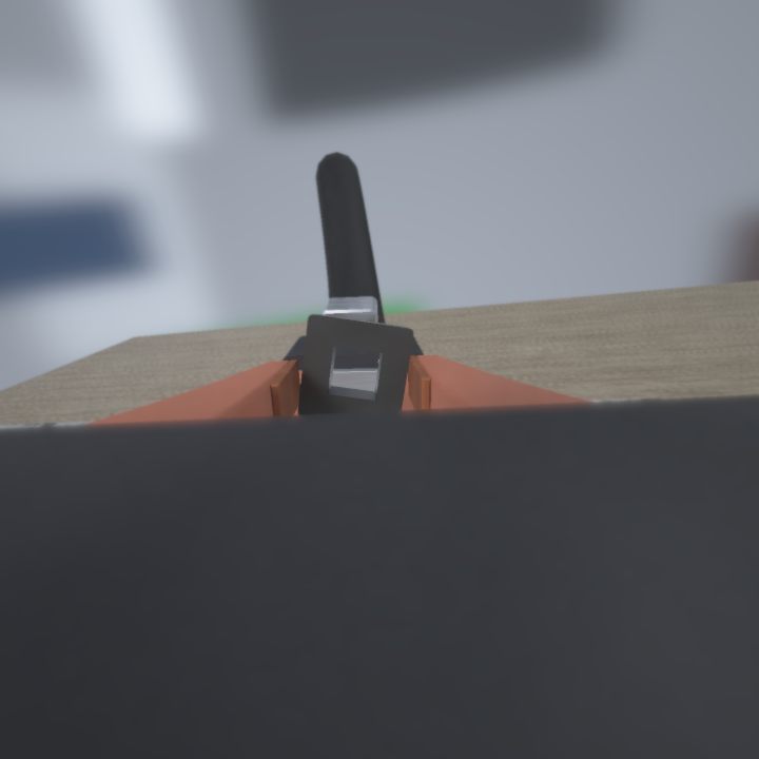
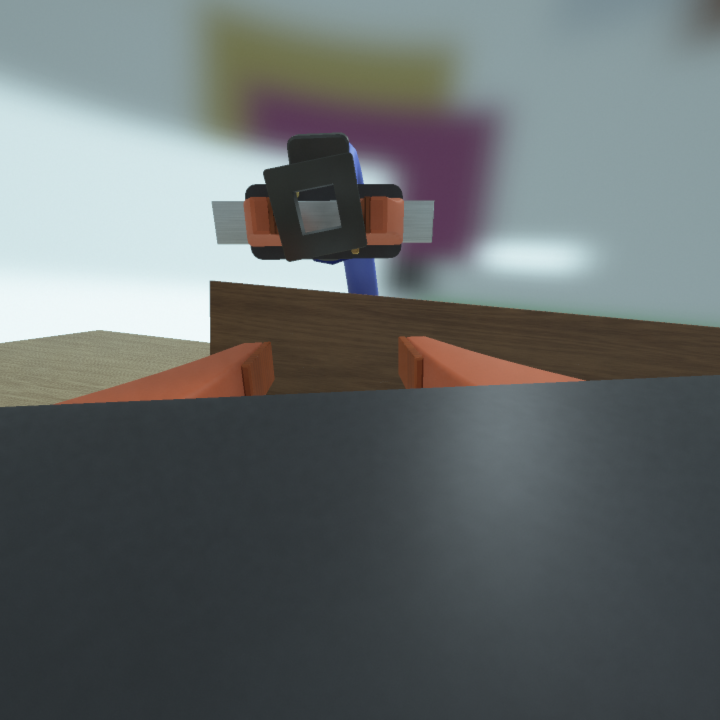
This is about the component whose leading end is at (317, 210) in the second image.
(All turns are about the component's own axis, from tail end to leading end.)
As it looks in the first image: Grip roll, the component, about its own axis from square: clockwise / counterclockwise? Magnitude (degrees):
10° clockwise
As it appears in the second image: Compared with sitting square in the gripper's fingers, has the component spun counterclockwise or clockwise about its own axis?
counterclockwise
